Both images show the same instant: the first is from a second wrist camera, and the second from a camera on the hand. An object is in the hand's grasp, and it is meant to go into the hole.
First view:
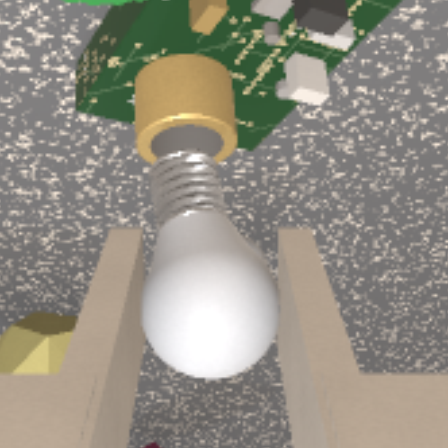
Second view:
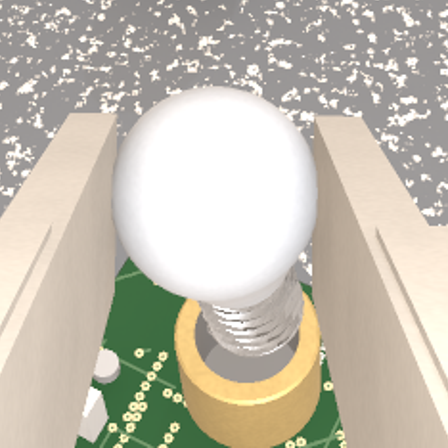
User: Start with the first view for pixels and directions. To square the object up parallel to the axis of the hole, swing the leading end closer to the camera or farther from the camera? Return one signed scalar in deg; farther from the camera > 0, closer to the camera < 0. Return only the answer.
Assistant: +1
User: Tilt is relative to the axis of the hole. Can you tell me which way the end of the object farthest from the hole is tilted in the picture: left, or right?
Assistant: Right
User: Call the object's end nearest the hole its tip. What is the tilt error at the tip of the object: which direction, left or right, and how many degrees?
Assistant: Left, 7°
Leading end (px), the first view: [181, 167]
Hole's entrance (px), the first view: [187, 145]
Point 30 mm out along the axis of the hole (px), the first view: [195, 283]
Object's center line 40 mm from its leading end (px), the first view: [221, 360]
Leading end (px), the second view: [255, 311]
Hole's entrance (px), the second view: [247, 332]
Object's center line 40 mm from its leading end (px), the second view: [198, 144]
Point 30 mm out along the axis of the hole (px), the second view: [236, 216]
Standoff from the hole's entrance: 4.7 mm
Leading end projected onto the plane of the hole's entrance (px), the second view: [256, 328]
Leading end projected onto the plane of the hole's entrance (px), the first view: [180, 147]
